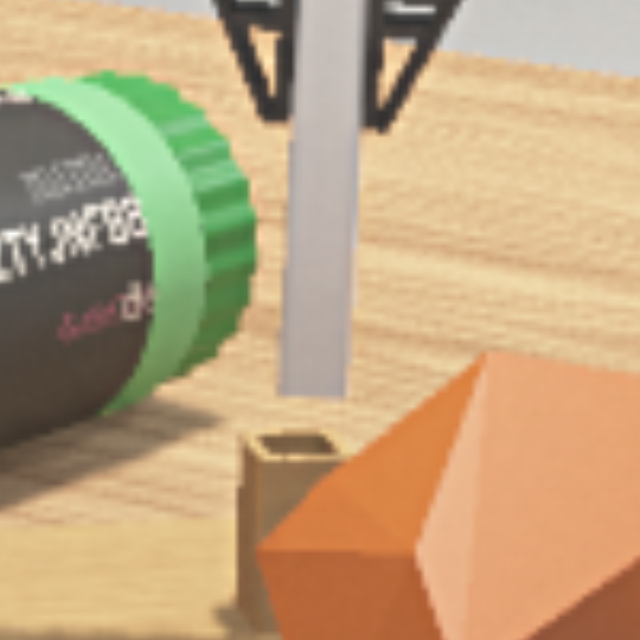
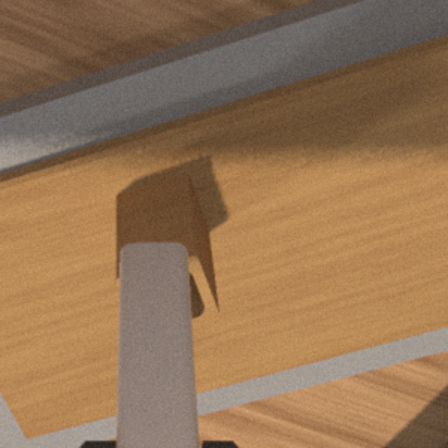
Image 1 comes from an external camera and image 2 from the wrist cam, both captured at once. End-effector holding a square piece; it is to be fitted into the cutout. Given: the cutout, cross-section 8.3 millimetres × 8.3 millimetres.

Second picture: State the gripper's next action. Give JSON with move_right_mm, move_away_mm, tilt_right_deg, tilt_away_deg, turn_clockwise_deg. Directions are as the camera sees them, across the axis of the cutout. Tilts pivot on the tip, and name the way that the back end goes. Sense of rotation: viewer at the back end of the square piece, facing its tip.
{"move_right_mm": 1.6, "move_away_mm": 12.3, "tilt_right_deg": 1, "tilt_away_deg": -2, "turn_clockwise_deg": -18}
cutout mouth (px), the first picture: (297, 444)
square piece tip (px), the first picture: (313, 390)
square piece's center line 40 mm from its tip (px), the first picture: (331, 37)
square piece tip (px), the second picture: (154, 269)
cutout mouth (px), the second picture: (168, 299)
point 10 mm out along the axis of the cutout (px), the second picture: (171, 348)
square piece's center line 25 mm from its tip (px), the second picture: (156, 422)
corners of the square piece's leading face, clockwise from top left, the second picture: (119, 242), (188, 241), (186, 295), (121, 295)
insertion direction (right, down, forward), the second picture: [-0.03, -0.61, 0.79]
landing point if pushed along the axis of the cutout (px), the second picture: (151, 221)
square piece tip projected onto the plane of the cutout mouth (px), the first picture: (310, 477)
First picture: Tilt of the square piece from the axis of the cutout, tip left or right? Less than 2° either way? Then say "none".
none
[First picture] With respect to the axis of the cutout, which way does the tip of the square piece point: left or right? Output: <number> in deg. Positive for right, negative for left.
-1
